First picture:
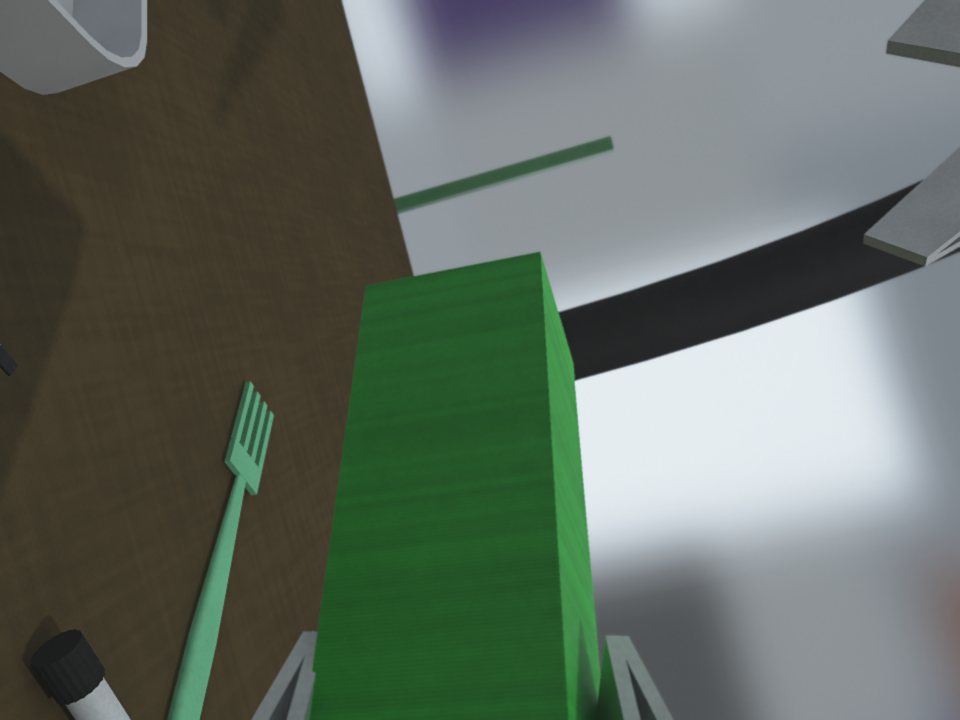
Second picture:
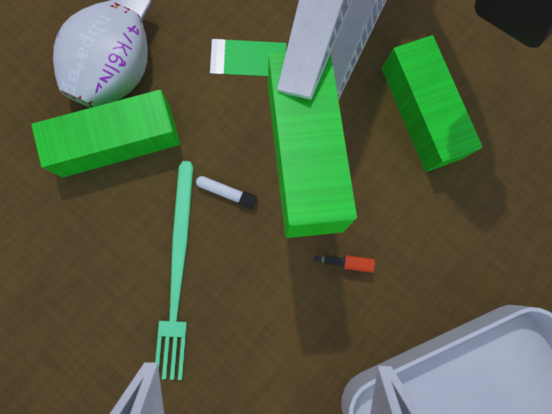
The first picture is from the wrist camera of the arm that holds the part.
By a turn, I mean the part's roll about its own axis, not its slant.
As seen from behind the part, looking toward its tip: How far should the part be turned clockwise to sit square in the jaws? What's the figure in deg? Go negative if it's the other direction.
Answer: 17

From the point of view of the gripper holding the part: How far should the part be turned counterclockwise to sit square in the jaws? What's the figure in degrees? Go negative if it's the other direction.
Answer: -17

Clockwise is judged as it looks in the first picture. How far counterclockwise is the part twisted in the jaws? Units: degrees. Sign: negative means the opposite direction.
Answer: 17

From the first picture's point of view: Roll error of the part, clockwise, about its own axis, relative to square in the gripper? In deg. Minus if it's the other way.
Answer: -17
